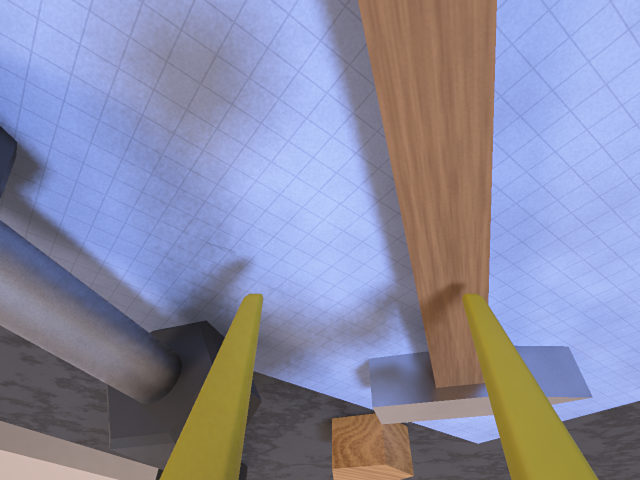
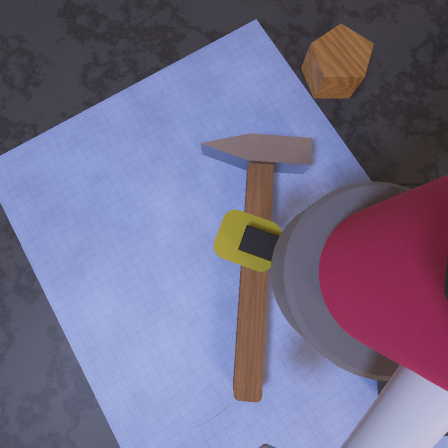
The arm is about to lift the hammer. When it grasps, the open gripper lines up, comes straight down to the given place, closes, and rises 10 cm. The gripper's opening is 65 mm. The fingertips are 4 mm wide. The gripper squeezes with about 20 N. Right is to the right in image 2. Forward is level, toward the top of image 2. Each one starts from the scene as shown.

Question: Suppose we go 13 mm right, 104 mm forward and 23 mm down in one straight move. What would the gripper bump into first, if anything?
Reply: The hammer

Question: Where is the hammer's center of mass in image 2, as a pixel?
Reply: (263, 167)

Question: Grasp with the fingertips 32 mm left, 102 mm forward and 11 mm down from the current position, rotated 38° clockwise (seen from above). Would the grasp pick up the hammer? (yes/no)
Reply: no
